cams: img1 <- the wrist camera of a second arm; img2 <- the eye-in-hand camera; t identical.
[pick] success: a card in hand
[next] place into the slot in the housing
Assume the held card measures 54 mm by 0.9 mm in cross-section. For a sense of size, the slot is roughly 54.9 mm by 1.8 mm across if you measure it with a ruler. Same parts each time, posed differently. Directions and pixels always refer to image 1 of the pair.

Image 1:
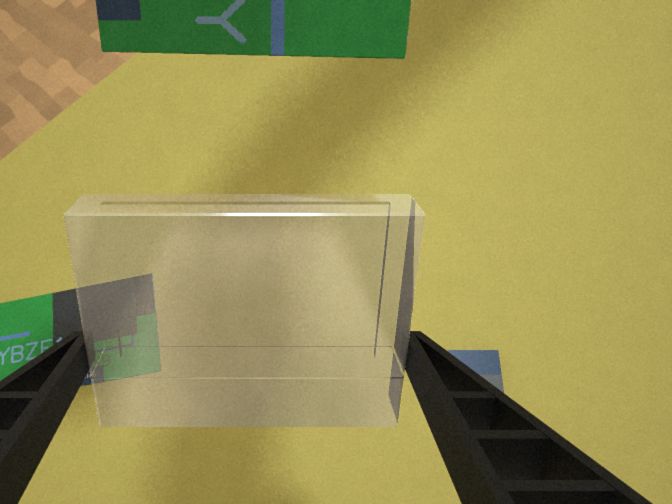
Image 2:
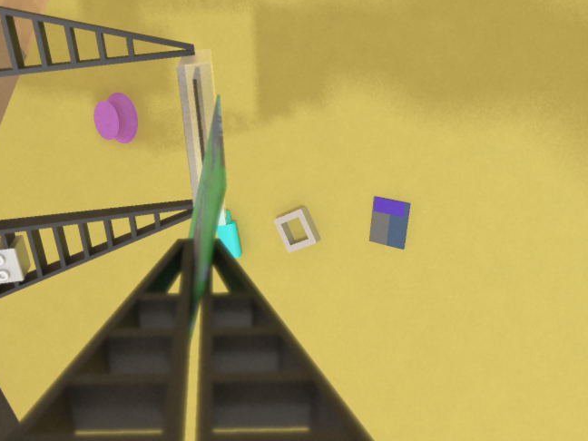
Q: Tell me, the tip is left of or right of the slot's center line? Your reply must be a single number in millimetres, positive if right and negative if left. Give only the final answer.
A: 0.0
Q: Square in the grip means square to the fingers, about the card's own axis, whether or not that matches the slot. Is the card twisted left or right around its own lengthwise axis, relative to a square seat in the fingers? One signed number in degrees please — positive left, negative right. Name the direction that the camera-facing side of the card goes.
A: +12
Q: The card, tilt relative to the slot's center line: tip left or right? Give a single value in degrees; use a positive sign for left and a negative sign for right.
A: 0
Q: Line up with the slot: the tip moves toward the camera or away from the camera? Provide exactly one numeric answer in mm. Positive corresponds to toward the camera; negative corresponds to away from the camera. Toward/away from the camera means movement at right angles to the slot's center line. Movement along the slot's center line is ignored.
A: +0.3
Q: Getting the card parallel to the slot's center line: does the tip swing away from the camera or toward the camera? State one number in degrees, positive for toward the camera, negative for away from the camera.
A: 0
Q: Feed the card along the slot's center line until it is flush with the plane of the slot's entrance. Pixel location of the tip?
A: (245, 202)
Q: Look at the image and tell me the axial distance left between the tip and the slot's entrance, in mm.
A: 25.9 mm

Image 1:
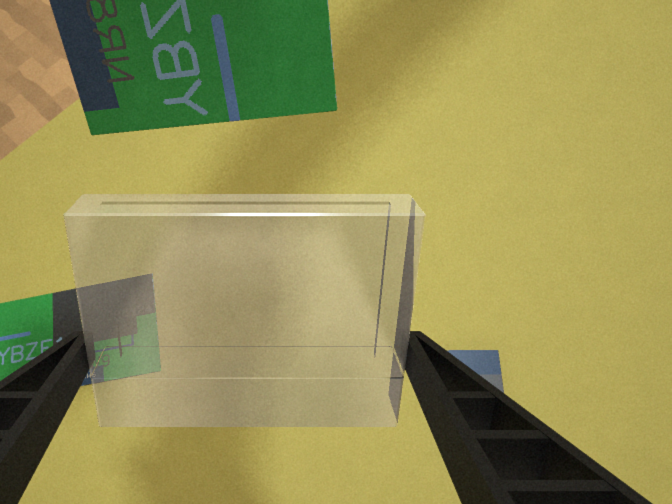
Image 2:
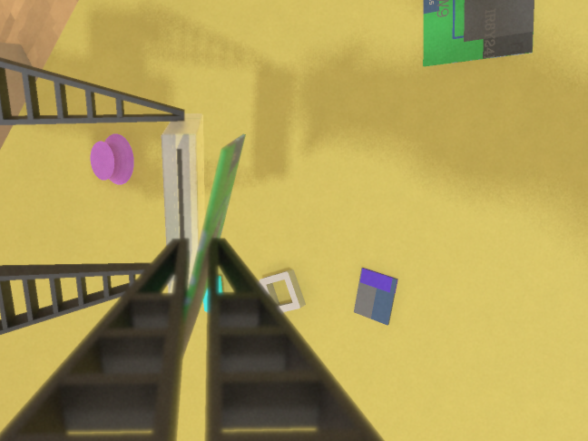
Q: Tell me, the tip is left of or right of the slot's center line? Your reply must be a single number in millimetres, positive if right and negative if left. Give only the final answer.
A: -7.1
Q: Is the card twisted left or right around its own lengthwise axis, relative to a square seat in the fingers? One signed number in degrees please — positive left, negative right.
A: +14
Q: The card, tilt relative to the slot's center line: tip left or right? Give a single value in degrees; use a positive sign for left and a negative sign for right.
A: -9
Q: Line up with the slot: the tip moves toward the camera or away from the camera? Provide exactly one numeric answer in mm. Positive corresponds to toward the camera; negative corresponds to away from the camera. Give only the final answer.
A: +17.4
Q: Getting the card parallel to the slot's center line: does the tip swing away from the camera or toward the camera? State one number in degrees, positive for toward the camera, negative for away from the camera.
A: +3
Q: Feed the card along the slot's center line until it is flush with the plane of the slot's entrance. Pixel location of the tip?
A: (209, 179)
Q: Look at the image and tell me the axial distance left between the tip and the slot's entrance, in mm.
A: 11.7 mm

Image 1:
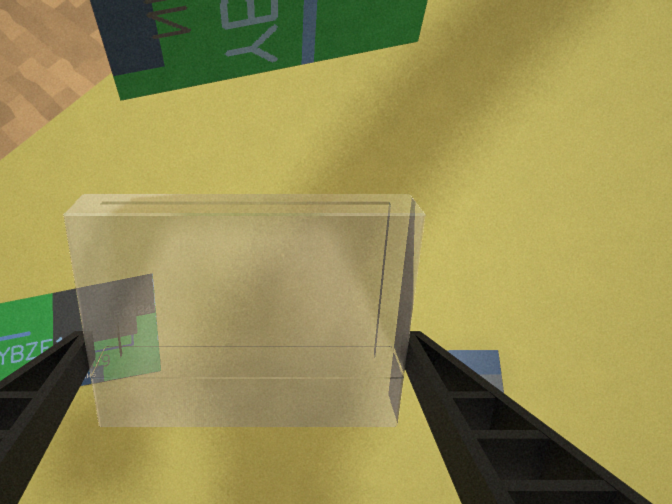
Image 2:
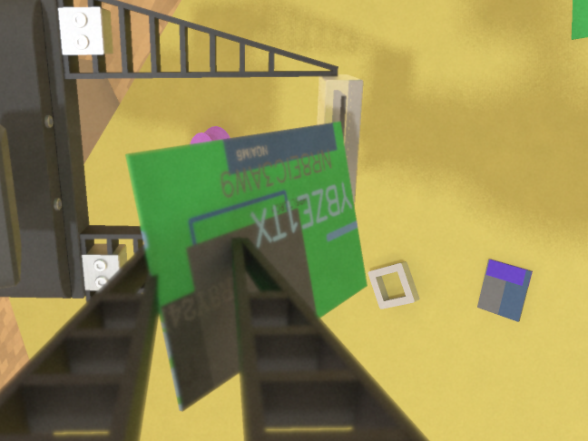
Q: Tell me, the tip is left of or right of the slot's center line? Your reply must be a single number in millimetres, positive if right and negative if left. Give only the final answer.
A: +5.2
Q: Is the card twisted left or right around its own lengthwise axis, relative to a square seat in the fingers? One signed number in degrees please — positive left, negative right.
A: -14
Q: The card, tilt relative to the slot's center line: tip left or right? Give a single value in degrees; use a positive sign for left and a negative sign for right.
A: -2
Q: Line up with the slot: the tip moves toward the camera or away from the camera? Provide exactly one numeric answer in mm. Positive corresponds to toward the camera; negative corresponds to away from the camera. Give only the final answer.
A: +2.8
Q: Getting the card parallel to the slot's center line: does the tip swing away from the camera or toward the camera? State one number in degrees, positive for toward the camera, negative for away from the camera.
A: +33
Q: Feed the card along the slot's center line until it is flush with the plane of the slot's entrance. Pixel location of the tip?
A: (272, 198)
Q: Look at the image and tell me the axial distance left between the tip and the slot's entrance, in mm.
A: 23.4 mm

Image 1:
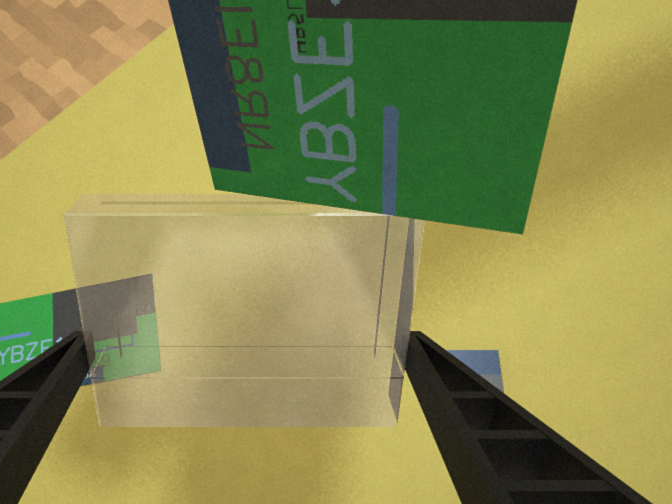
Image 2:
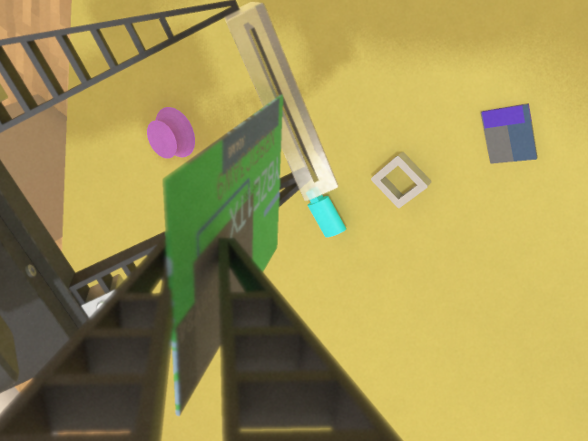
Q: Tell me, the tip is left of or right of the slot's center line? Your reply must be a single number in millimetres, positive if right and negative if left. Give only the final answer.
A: +19.5
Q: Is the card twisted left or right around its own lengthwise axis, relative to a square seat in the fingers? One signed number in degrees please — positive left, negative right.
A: 0
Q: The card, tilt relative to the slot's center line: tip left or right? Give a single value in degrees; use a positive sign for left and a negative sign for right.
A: -7
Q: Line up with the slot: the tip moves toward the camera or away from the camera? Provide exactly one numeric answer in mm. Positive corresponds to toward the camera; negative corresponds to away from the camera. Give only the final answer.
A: -9.7
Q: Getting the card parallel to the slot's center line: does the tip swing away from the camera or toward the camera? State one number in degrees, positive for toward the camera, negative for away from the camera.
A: +19
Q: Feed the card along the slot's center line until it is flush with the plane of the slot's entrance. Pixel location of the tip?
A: (352, 222)
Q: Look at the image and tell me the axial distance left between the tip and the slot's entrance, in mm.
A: 2.4 mm

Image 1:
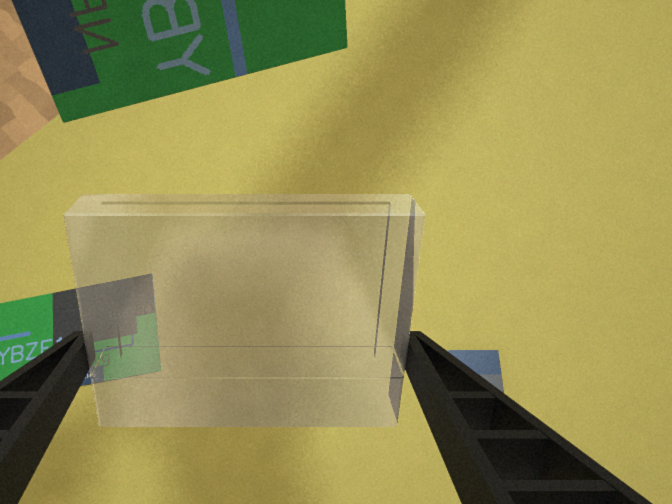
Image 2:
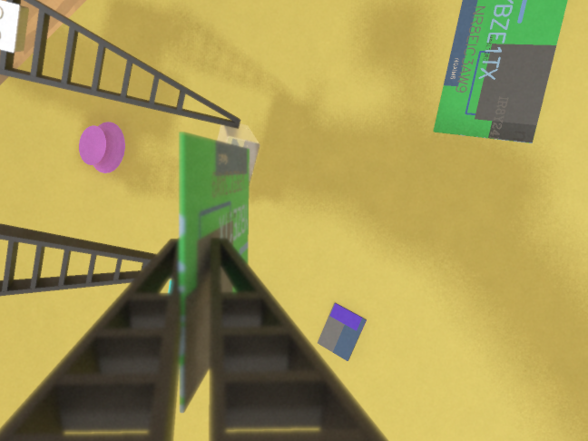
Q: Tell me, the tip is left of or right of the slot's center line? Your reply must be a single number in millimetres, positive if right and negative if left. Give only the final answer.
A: -6.2
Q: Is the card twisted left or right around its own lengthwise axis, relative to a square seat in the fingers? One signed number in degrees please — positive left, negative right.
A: +1
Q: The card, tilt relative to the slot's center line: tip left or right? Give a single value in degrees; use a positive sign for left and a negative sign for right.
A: -10
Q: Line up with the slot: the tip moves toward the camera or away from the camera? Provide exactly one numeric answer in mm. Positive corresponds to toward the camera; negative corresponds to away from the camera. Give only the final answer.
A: +6.6
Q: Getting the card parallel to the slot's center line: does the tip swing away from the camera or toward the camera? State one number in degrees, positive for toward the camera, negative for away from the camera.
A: +16
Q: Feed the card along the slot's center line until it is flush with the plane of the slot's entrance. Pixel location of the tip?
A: (213, 193)
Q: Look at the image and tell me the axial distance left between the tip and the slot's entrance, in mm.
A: 20.6 mm
